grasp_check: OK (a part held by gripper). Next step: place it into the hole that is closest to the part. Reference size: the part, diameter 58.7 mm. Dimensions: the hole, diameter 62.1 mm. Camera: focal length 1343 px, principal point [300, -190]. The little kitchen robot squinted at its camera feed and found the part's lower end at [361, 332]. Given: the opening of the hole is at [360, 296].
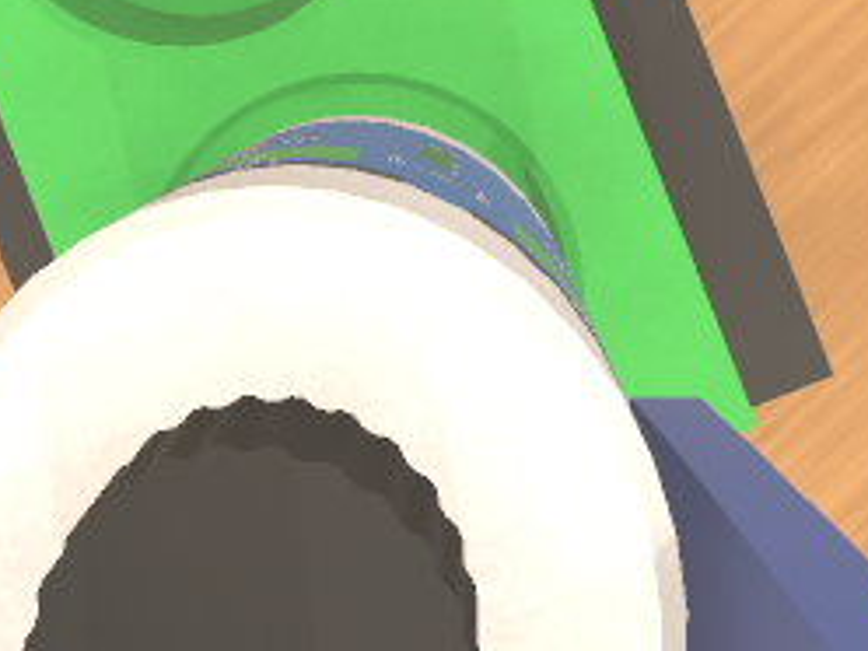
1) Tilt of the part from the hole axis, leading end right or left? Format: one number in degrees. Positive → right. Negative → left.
5.5
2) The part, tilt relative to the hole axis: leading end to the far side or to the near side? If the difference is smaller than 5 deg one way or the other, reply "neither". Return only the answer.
far side
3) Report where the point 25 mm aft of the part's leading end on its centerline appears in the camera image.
[346, 379]
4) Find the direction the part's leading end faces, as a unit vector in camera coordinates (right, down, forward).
[0.12, 0.16, 0.98]
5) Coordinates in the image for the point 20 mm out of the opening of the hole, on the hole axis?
[367, 350]
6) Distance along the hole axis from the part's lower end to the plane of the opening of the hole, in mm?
13.7 mm
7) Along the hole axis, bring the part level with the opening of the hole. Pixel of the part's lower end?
[357, 296]
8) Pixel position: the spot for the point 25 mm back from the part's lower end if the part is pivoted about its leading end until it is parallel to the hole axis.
[371, 414]
